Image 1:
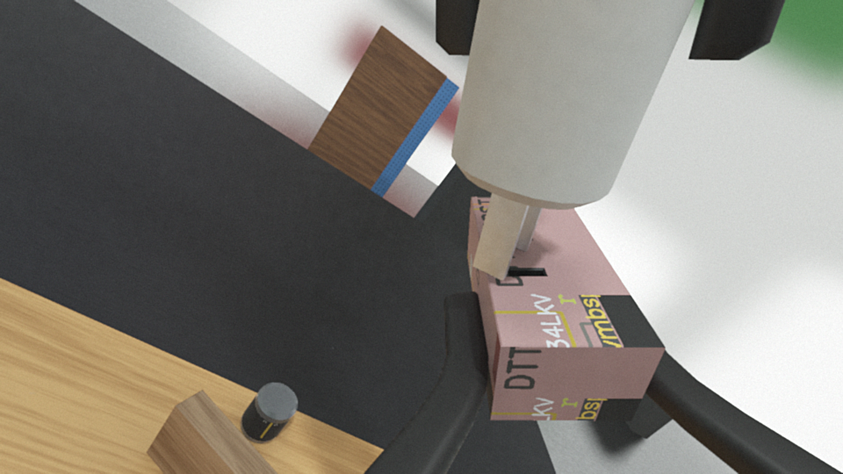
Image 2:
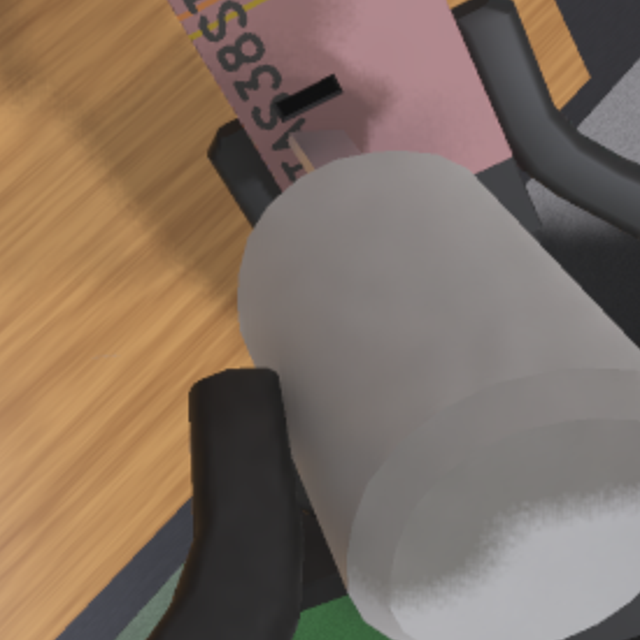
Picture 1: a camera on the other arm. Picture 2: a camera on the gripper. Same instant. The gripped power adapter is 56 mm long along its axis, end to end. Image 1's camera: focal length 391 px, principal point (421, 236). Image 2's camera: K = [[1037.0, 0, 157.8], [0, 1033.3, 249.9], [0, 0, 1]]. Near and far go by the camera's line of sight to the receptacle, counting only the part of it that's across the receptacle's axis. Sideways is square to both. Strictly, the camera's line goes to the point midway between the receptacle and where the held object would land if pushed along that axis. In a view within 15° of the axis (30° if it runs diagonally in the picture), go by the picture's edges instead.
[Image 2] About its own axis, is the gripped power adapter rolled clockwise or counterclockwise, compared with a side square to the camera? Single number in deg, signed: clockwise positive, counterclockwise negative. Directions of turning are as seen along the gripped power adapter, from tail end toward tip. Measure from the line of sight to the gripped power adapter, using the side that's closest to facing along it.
34
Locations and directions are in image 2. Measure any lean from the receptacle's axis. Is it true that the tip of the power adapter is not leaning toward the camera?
Yes
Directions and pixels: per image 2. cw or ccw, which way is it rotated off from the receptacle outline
cw
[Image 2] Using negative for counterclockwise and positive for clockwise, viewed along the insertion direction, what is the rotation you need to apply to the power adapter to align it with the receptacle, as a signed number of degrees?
-32°
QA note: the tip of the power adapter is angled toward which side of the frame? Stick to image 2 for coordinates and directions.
Left
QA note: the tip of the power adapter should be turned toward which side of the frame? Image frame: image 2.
Right
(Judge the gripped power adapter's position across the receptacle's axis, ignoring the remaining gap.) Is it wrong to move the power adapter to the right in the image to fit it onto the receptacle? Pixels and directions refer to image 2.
No
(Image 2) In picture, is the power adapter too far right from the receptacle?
No
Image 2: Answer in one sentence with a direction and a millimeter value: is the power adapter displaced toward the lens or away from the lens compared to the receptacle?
It is displaced 4 mm away from the lens.
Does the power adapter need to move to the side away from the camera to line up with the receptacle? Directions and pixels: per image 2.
No
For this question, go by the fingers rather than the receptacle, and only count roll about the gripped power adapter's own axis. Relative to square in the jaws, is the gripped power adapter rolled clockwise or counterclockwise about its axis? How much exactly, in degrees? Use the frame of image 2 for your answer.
Clockwise, 3°
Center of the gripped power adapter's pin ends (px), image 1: (501, 258)
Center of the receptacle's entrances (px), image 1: (520, 253)
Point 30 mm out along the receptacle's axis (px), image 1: (542, 107)
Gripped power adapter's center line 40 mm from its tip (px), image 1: (569, 39)
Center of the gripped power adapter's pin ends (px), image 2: (309, 184)
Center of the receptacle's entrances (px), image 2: (331, 140)
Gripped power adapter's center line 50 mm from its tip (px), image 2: (500, 482)
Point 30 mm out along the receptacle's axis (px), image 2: (388, 305)
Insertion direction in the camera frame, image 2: [-0.04, -0.59, 0.81]
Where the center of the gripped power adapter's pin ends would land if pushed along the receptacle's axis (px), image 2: (307, 179)
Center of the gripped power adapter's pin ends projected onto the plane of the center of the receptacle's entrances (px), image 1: (500, 263)
